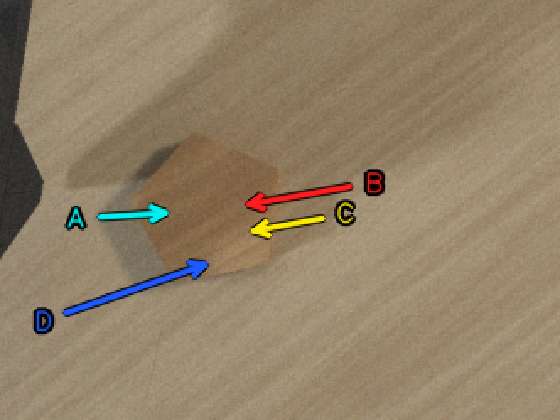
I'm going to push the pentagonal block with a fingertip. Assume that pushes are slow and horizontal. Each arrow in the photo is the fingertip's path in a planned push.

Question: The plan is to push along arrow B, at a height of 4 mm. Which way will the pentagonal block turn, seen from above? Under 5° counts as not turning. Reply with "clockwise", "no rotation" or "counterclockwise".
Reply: no rotation
